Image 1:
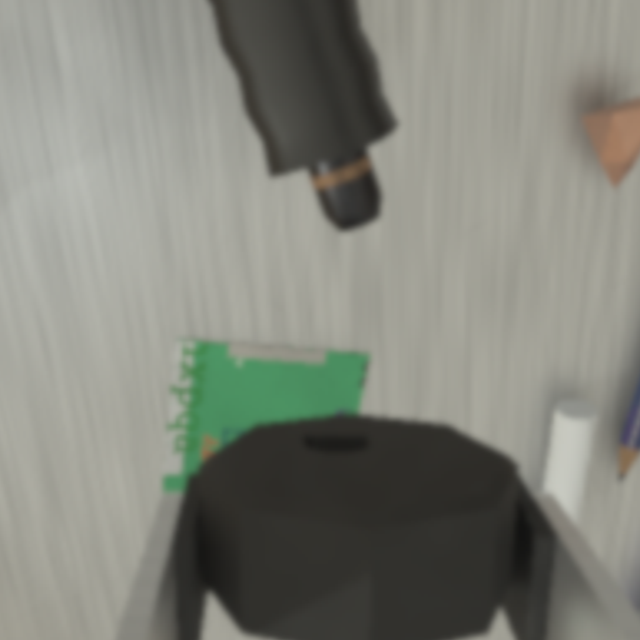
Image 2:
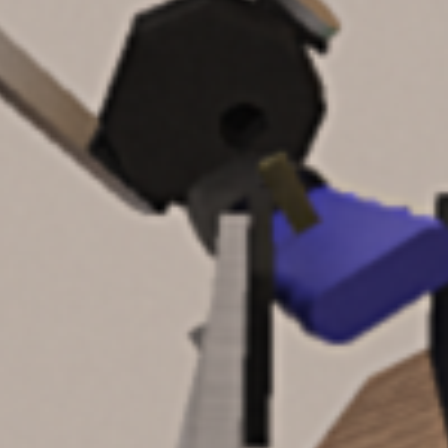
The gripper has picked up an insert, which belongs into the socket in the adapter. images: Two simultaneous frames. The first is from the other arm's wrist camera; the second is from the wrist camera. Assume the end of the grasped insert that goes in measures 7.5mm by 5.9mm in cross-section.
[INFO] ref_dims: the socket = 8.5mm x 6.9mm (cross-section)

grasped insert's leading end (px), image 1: [359, 223]
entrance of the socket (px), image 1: [337, 441]
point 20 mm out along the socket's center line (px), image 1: [339, 282]
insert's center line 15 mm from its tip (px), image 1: [316, 99]
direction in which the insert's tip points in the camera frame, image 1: [0.35, 0.87, 0.34]
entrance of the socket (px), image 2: [244, 127]
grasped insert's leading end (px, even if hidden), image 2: [234, 203]
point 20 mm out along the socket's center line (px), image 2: [242, 173]
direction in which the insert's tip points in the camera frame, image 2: [-0.17, 0.03, 0.98]
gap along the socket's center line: 27 mm
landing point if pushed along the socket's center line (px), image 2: [237, 139]
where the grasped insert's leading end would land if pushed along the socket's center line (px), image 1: [354, 439]
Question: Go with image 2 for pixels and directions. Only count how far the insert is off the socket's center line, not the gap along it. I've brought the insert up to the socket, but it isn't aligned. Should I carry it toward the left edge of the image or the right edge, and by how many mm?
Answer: The right edge, 1 mm
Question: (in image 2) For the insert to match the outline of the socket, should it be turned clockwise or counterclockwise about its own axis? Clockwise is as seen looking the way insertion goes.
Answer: counterclockwise
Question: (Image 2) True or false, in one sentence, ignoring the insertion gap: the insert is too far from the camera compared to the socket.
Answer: True, it is too far from the camera.
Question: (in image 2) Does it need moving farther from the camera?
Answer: No.
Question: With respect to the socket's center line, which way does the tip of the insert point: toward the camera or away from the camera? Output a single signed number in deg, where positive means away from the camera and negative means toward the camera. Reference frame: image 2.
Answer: 20
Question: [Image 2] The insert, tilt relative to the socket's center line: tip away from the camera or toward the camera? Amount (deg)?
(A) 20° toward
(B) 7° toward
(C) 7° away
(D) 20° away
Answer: D
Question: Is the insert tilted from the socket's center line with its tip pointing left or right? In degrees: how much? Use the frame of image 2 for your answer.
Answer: left, 9°
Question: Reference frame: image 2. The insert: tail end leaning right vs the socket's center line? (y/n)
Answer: yes
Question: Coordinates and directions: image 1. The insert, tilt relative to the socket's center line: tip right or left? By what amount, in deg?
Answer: right, 20°
